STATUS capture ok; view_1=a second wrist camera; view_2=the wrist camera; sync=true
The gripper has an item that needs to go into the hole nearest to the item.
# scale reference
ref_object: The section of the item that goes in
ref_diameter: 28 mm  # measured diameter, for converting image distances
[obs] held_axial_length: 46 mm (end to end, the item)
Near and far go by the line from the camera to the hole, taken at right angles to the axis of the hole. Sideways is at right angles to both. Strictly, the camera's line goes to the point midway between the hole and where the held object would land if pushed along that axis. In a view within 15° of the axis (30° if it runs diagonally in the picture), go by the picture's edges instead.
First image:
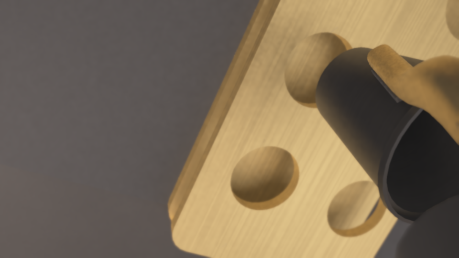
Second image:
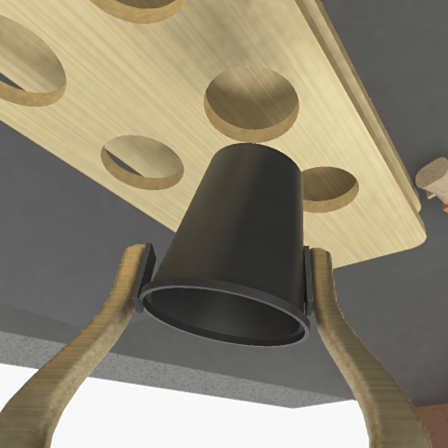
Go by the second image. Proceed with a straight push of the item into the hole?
Not yet. Swing the item's rear end 9 deg right and 2 deg toward the camera, pivoting on its tip. Shift the item 2 mm left. Then guide it straight in.
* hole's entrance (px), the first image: [321, 71]
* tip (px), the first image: [352, 87]
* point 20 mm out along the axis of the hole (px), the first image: [344, 84]
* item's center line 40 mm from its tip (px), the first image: [440, 143]
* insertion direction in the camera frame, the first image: [-0.22, -0.35, 0.91]
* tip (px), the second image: [256, 176]
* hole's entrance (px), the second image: [251, 108]
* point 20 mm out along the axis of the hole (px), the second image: [249, 154]
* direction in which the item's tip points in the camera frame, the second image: [0.16, -0.90, 0.40]
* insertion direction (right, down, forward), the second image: [0.01, -0.90, 0.44]
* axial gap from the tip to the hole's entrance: 29 mm
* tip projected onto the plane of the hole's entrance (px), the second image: [258, 105]
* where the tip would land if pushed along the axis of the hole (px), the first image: [316, 68]
